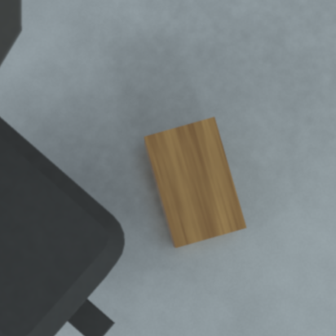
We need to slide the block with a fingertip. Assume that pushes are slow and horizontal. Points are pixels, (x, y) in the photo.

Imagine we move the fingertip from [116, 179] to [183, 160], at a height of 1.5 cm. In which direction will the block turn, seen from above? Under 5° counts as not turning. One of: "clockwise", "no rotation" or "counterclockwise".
clockwise
